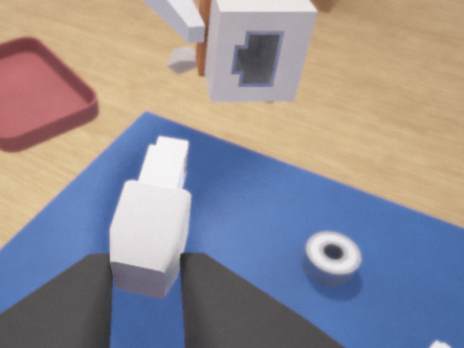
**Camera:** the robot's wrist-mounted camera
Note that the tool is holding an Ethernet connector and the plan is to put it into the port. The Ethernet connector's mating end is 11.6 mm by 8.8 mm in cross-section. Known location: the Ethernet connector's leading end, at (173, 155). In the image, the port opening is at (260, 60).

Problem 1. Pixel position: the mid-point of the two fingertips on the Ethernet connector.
(146, 258)
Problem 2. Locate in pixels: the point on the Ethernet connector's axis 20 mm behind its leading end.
(153, 226)
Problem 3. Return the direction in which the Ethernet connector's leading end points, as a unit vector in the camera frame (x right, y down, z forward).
[0.23, -0.84, 0.49]
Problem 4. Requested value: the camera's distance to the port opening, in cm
11.8 cm
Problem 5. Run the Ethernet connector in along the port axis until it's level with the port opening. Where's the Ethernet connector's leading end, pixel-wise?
(169, 112)
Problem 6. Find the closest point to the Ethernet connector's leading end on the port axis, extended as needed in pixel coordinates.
(277, 100)
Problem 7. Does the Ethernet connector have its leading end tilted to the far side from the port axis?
No
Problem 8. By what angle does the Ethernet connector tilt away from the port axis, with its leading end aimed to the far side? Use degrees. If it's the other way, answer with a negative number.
-9
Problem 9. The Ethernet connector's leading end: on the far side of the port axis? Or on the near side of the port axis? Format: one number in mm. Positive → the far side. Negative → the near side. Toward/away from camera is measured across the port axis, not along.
7.0
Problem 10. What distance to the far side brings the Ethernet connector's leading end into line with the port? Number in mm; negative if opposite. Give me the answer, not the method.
-7.0
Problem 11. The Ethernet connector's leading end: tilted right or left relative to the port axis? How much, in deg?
18° right
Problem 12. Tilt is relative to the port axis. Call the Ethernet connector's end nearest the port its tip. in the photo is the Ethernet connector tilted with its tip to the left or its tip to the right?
right
